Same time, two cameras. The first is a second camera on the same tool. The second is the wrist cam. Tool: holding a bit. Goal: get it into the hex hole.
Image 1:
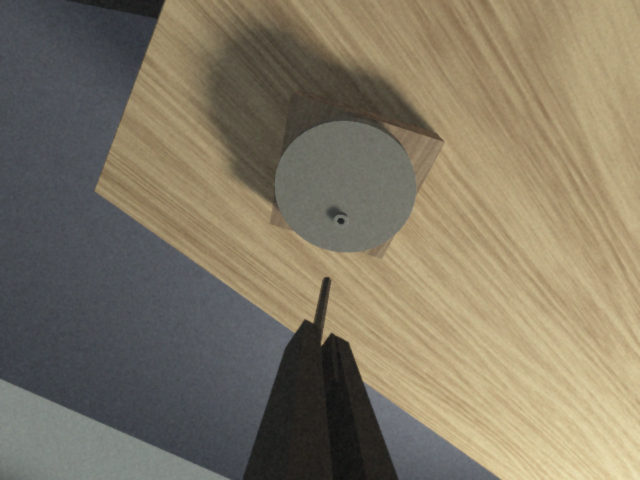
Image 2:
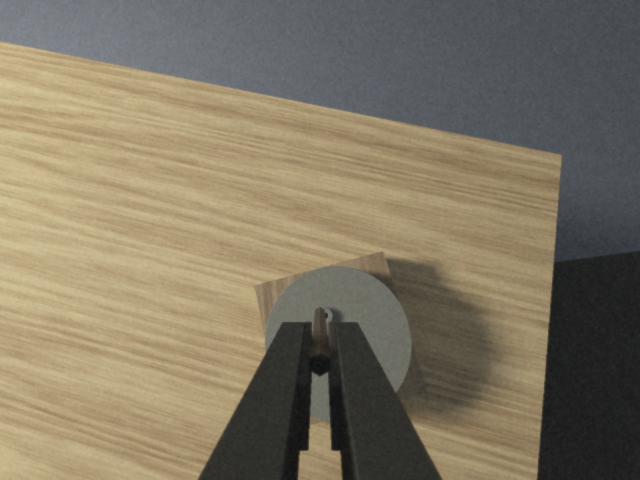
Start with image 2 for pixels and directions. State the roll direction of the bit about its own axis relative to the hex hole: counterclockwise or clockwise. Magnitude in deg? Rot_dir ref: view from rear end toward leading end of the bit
Unclear from this view: somewhere between 31° clockwise and 0°. I'd look again from closer, or from another side.
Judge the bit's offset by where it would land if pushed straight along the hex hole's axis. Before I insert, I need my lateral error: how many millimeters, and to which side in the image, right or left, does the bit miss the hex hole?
1.7 mm, left
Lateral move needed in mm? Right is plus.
1.7 mm
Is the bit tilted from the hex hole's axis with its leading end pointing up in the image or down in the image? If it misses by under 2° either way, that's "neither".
Up
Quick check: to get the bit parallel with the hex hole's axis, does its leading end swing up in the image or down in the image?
Down
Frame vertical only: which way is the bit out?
Toward the top
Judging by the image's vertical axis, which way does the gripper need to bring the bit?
Down
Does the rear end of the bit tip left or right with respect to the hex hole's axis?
Right
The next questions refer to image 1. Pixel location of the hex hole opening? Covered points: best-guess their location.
[340, 221]
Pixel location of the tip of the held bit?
[327, 279]
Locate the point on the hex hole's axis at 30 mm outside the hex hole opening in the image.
[336, 242]
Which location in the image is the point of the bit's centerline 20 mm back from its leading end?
[322, 301]
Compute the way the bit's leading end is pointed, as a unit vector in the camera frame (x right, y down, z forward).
[0.14, -0.48, 0.86]
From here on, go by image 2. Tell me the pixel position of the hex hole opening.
[324, 316]
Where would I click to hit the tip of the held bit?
[319, 312]
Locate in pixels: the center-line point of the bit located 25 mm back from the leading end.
[319, 323]
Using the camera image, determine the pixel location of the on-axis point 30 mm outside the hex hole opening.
[323, 320]
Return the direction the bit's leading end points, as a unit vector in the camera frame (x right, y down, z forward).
[0.00, 0.11, 0.99]
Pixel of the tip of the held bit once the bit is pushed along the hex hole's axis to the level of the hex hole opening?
[322, 305]
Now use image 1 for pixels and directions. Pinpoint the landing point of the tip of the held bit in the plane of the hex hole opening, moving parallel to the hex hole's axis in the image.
[337, 228]
